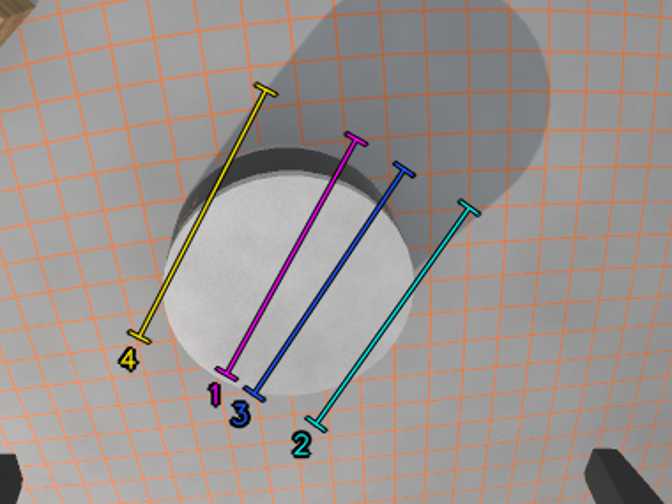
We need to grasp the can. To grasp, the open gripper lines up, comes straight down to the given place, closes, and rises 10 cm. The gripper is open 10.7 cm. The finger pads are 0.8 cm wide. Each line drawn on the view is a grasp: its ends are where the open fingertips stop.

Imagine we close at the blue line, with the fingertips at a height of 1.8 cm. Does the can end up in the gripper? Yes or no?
Yes
